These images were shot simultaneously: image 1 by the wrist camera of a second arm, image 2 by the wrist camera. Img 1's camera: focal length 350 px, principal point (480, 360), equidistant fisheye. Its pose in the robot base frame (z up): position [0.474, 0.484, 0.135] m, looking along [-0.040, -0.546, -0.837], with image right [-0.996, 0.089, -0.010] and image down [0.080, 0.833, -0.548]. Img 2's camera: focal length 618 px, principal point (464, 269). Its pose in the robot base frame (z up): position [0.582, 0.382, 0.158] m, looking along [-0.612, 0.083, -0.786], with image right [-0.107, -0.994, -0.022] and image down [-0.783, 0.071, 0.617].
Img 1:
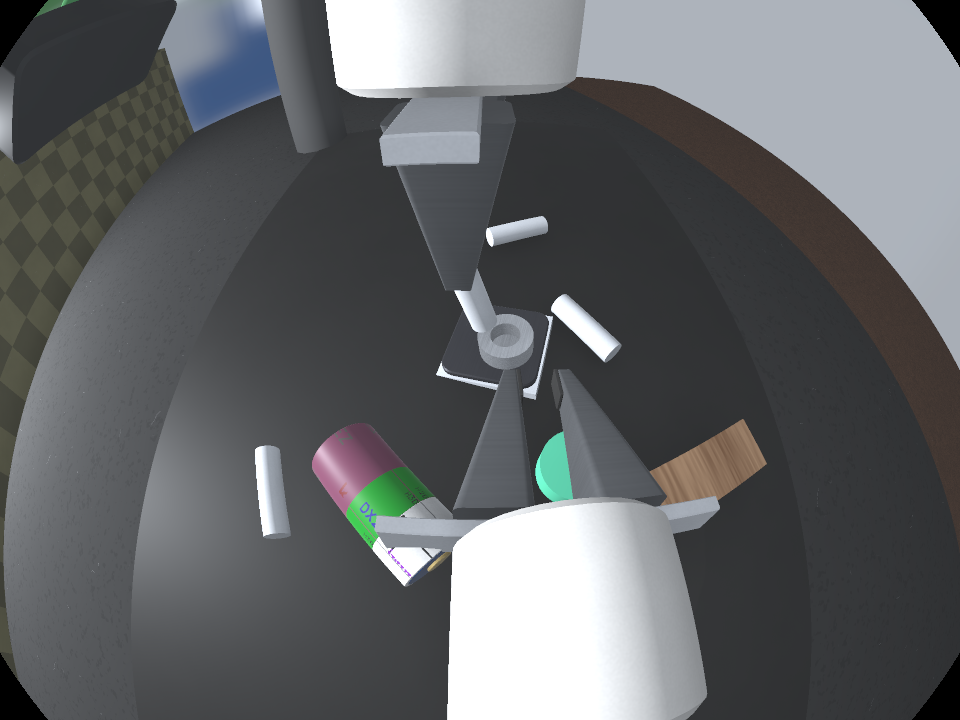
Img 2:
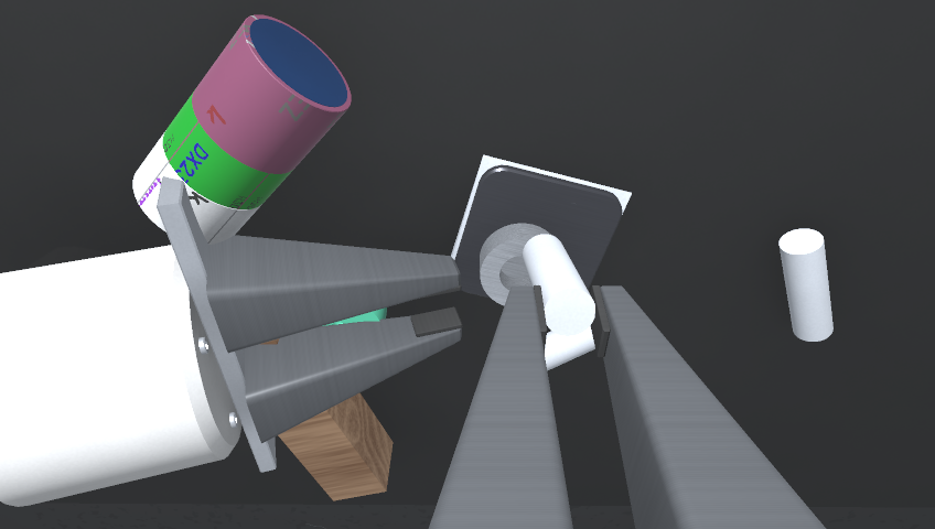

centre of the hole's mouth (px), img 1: (505, 334)
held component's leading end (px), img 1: (484, 322)
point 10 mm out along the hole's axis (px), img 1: (504, 321)
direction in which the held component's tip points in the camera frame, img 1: [0.29, 0.57, 0.76]
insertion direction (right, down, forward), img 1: [0.10, 0.57, 0.82]
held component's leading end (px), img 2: (543, 253)
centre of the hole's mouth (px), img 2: (522, 274)
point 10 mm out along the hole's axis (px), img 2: (524, 291)
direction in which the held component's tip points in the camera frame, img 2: [-0.04, -0.37, 0.93]
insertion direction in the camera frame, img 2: [0.00, -0.54, 0.84]
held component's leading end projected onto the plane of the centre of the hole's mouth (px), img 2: (542, 248)
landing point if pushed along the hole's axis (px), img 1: (484, 326)

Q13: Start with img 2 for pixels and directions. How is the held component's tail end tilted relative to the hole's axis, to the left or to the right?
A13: right

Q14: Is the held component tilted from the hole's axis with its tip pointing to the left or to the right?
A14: left

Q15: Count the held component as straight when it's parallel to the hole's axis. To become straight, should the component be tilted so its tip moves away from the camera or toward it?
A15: It should be tilted so its tip moves toward the camera.

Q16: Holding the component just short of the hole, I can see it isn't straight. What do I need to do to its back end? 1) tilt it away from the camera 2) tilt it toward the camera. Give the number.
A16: 1

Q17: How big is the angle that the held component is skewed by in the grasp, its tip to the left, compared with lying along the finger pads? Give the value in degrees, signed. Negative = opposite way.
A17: 2.0

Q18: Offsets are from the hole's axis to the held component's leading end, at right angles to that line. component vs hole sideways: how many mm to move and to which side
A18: 7.9 mm, left

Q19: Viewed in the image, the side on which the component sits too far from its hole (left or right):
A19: Right

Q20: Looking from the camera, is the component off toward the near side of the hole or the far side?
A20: Near side

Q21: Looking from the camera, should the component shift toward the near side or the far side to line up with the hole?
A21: Far side
